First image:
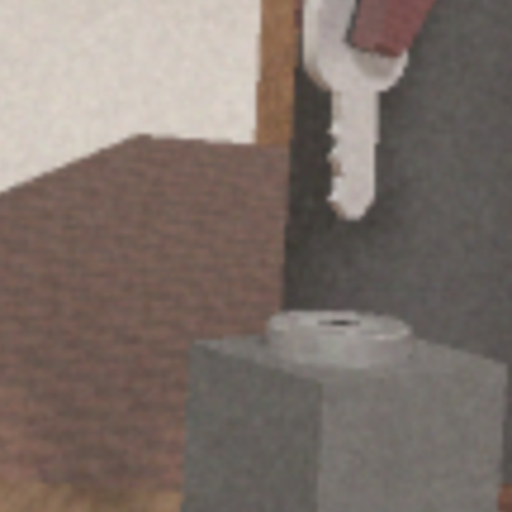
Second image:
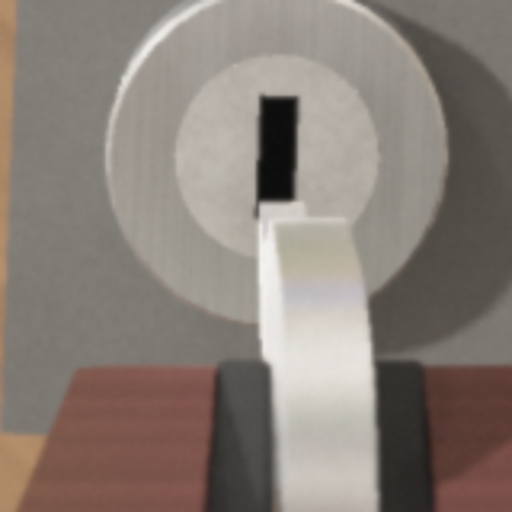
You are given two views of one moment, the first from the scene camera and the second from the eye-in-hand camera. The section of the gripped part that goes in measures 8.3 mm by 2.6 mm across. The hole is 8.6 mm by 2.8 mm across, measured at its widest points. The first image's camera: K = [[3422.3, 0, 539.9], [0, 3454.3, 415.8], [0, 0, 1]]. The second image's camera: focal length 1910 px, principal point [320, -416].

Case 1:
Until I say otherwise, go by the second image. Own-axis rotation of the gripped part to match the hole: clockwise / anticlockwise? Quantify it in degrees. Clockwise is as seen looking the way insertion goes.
1.9° clockwise
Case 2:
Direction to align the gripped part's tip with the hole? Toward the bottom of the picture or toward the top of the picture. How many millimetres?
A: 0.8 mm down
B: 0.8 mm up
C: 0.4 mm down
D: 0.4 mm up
B
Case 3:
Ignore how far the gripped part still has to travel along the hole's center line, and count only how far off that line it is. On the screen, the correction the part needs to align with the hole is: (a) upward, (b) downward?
(a) upward
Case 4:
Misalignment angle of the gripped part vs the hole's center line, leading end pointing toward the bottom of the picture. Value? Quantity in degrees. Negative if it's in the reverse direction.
-0.7
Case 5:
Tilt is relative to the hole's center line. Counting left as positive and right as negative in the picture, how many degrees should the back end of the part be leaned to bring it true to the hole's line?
2.0°
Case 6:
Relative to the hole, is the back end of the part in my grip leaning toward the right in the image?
Yes
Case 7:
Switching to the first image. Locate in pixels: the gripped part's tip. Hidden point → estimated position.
[349, 217]
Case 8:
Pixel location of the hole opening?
[339, 323]
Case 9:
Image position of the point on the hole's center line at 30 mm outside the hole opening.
[349, 147]
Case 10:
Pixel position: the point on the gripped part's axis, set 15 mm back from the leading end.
[352, 128]
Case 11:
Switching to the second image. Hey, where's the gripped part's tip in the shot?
[280, 248]
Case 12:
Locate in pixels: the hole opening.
[277, 157]
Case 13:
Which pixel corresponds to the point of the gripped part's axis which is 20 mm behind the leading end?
[299, 377]
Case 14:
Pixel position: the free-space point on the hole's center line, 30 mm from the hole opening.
[283, 302]
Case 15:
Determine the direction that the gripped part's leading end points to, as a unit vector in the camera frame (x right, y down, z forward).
[-0.07, 0.02, 1.00]
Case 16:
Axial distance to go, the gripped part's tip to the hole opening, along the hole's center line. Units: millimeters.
18.1 mm
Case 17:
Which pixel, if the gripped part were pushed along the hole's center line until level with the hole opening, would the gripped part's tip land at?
[276, 168]
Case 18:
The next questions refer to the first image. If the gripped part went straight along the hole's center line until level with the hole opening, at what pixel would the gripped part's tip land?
[343, 322]
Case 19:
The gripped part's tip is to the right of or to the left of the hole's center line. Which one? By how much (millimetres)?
0.6 mm right
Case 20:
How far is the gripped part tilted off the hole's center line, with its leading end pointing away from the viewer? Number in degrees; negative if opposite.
-1.9
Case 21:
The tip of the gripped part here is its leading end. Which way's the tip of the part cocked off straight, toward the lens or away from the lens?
Toward
